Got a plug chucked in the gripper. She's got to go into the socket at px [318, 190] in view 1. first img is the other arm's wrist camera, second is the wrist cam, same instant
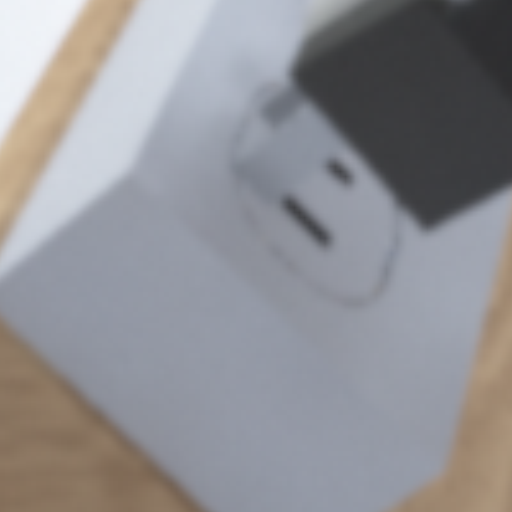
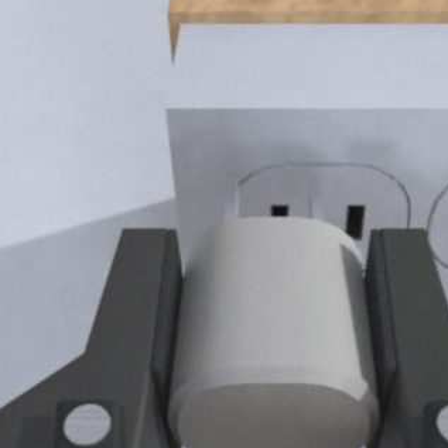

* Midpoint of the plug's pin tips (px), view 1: (262,156)
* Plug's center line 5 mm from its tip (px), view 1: (292,133)
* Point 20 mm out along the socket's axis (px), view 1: (435,99)
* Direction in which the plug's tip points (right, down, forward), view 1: [-0.67, 0.61, 0.43]
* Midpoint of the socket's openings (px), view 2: (317,222)
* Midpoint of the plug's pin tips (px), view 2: (273,188)
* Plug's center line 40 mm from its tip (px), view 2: (273,394)
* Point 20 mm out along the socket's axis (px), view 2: (322,309)
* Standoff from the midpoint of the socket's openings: 2.9 mm
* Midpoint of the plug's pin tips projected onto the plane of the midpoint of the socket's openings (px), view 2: (273,177)
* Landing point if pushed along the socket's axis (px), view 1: (246,169)
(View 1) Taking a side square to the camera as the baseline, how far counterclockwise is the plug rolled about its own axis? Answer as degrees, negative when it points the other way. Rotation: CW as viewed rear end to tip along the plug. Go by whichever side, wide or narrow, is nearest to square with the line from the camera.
+16
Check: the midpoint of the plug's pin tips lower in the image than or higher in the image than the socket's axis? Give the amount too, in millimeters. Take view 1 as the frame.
Higher, 7.1 mm
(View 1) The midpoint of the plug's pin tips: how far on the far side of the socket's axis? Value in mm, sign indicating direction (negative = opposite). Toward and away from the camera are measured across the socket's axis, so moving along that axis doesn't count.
-9.8
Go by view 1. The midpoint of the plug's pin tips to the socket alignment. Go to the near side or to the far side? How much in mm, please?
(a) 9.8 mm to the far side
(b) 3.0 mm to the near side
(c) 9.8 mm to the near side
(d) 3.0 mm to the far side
a
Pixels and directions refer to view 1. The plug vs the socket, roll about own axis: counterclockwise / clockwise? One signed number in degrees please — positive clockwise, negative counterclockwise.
0
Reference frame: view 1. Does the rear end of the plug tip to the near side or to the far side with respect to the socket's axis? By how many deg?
0°
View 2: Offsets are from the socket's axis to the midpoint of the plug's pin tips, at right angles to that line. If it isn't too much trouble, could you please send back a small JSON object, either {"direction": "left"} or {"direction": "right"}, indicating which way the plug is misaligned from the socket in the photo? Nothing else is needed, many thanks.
{"direction": "left"}
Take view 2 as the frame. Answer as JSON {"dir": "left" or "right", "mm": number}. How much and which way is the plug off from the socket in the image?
{"dir": "left", "mm": 6.9}
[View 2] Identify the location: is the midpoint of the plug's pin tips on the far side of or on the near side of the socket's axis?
Near side
